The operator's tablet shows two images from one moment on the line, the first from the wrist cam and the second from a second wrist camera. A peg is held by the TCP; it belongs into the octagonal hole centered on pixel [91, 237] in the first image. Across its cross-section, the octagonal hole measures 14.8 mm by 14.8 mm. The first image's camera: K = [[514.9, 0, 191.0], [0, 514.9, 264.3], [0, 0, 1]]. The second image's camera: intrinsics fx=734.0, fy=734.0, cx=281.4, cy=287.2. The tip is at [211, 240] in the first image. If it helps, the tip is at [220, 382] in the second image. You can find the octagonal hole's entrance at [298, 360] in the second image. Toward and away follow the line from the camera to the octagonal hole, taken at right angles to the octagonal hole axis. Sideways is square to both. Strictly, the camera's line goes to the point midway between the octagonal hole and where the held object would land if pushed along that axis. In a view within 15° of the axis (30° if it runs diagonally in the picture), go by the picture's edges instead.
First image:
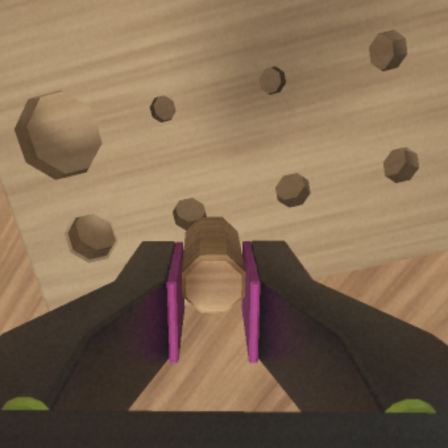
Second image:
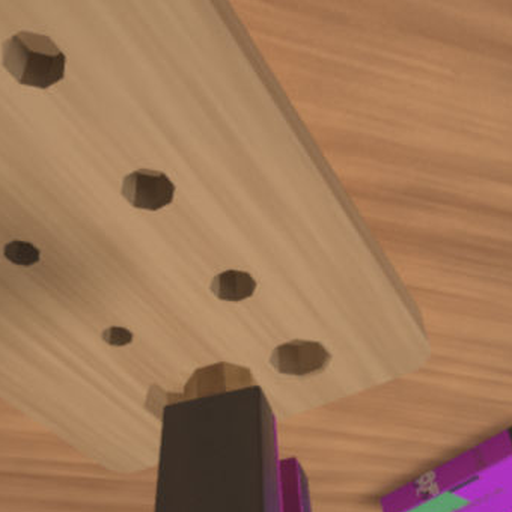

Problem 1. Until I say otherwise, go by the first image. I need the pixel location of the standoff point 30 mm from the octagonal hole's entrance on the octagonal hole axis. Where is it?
[66, 269]
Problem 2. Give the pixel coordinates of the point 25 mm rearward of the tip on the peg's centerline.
[213, 281]
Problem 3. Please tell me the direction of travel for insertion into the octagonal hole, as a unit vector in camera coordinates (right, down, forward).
[0.04, -0.34, 0.94]
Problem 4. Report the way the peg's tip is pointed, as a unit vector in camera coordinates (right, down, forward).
[0.02, -0.39, 0.92]
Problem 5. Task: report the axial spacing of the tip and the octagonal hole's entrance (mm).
32.0 mm
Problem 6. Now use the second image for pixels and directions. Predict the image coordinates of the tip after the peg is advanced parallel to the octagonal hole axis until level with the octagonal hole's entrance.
[219, 266]
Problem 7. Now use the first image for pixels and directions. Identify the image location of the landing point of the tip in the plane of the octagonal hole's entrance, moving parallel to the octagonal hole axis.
[211, 211]
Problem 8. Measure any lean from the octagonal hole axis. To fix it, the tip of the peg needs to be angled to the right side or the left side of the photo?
It needs to be angled to the right side.
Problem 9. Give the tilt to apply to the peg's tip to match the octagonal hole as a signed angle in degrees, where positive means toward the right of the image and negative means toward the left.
+2°
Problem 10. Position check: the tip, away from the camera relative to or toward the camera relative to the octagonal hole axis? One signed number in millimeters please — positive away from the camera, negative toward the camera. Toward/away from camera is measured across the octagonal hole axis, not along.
-24.0
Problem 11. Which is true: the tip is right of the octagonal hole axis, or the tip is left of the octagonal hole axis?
right
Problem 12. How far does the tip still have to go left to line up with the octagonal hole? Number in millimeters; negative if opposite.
+32.3
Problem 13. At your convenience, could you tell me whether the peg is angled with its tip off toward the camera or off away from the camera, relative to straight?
Toward
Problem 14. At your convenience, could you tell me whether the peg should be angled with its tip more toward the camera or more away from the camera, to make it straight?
Away
